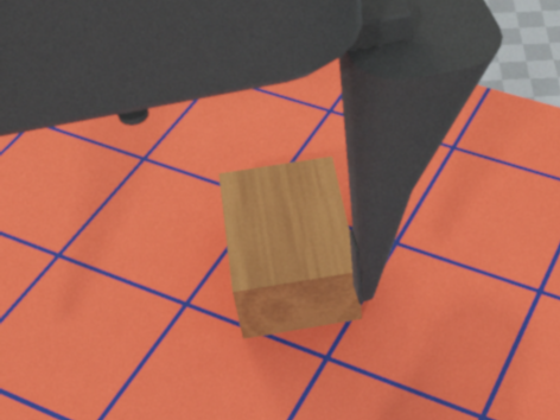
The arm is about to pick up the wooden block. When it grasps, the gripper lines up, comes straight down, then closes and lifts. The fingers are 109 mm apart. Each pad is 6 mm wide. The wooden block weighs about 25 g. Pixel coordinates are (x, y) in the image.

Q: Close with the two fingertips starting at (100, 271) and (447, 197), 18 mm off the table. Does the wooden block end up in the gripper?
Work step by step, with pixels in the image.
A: Way in: clear.
The fingers overlap it by 5 mm from their tips.
Width at the pads: 36 mm
Once gripped, the pads press on it head-on.
Weight: about 25 g
Center of mass: (288, 244), 1 mm horizontally from the middle of where it's gripped
The pads can hold that.
Answer: Yes
